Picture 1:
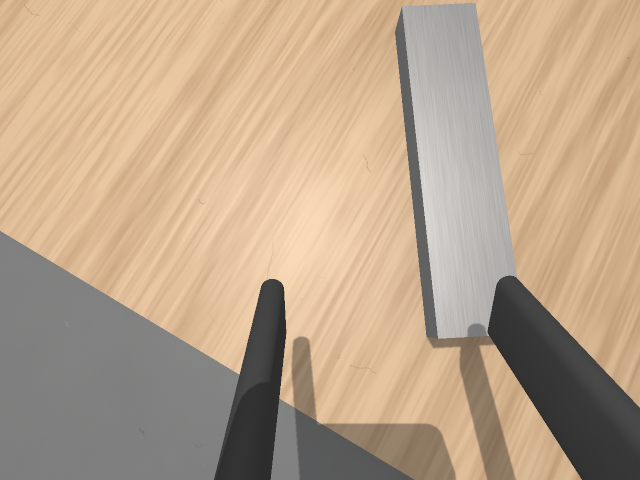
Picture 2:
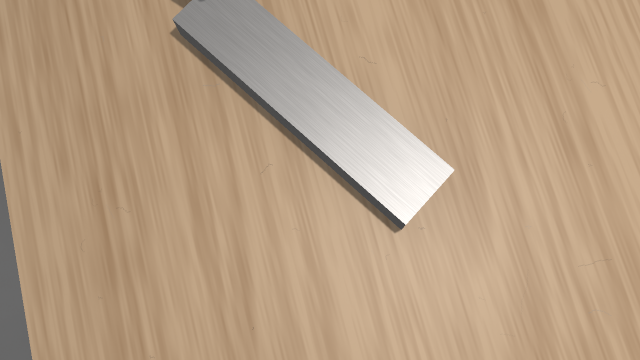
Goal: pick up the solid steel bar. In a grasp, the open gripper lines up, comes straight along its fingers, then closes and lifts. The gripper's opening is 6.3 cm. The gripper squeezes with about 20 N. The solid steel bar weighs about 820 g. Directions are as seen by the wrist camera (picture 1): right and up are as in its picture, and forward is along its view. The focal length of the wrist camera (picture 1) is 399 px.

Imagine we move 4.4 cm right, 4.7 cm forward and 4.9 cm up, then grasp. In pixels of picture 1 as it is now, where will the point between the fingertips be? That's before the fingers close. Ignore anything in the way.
(471, 173)

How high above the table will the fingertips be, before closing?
2.7 cm

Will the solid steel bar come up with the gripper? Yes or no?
No
